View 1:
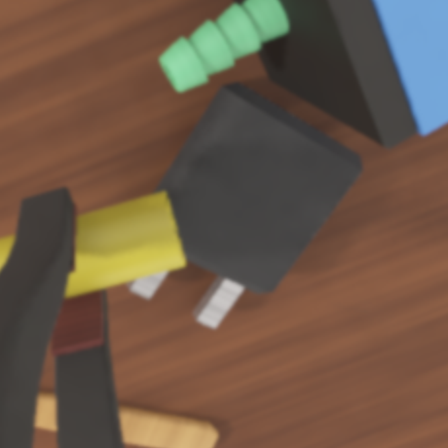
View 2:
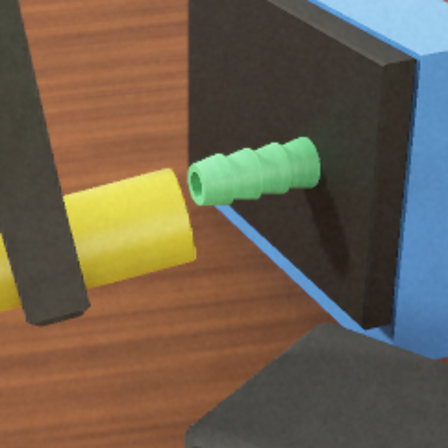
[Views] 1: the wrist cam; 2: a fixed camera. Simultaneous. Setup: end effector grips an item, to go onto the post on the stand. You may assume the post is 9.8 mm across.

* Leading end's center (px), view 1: (175, 228)
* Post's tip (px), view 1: (169, 74)
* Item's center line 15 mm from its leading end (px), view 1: (104, 248)
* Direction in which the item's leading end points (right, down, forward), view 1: [0.95, -0.26, -0.19]
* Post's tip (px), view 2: (196, 184)
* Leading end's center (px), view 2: (182, 214)
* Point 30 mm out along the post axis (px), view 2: (43, 216)
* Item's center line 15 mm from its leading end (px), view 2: (93, 237)
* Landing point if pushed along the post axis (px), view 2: (261, 197)
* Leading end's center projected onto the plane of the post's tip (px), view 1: (237, 192)

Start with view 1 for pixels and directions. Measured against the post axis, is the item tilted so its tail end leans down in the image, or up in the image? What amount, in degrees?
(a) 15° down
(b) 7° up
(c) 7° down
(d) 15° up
d

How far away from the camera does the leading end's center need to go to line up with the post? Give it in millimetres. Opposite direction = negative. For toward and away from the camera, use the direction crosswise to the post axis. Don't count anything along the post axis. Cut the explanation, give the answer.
-2.5

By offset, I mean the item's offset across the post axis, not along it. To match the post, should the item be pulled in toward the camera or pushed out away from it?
Pulled in

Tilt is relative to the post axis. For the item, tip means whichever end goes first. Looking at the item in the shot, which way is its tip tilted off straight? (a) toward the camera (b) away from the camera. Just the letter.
a

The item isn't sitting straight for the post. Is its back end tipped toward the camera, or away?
Away
